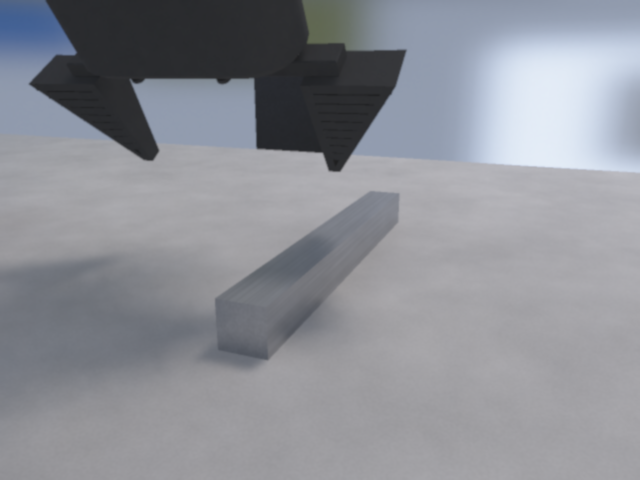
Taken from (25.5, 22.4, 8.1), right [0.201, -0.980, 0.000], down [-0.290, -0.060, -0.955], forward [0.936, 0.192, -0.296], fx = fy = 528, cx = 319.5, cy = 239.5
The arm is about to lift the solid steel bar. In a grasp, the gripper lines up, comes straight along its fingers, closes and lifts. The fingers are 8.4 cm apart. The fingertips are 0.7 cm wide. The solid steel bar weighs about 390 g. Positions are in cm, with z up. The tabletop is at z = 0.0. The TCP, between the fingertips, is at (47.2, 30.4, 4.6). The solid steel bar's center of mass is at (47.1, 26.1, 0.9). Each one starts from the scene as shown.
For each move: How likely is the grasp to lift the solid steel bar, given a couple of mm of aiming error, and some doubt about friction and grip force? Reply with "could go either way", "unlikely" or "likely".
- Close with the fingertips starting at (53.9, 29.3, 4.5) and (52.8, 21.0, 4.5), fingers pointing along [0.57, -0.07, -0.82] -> unlikely
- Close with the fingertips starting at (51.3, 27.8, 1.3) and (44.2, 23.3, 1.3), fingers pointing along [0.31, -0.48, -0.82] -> could go either way
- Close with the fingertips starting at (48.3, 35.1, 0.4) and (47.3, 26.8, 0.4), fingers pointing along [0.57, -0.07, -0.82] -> unlikely
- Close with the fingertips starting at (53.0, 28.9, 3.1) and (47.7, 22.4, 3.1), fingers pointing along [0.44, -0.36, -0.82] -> unlikely
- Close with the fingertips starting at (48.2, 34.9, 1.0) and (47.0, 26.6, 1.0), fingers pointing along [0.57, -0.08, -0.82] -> unlikely
